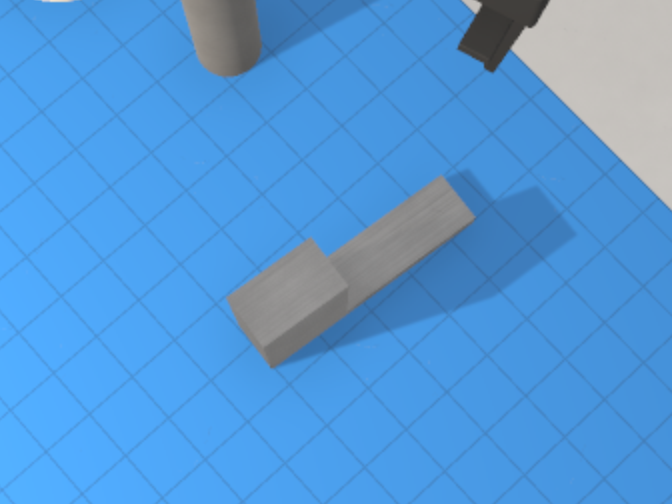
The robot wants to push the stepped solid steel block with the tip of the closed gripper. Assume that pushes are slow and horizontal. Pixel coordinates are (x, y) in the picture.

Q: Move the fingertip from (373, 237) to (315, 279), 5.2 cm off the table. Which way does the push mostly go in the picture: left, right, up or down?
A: left

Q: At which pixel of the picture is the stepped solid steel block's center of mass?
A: (311, 294)

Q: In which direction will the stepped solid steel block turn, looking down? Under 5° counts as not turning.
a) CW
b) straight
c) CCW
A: b
